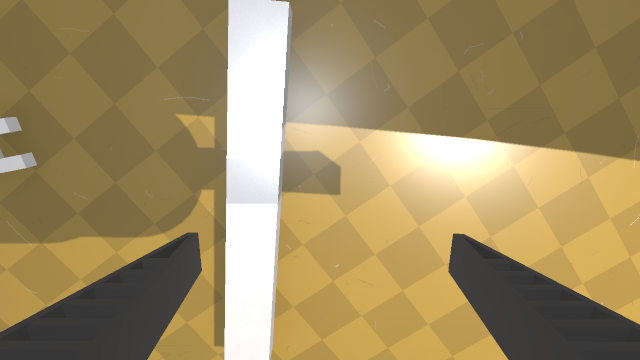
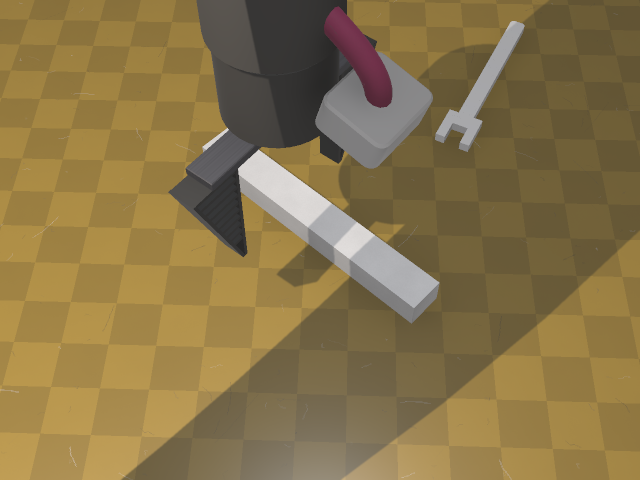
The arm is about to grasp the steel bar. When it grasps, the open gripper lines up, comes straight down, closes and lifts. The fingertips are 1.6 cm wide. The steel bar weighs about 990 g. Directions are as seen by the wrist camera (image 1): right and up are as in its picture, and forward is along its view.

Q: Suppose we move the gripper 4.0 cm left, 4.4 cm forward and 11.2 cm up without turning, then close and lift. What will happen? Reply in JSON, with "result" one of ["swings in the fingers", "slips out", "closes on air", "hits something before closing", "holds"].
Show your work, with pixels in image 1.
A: Open fingertips: [152, 9] and [337, 11]
Their height above the table: 0.7 cm
Way in: clear.
The fingers overlap it by 1.4 cm from their tips.
Width at the pads: 2.8 cm
Once gripped, the pads press on it head-on.
Weight: about 990 g
Center of mass: [255, 207], 10.3 cm horizontally from the middle of where it's gripped
That's more twist than the pads can resist.
Answer: {"result": "swings in the fingers"}
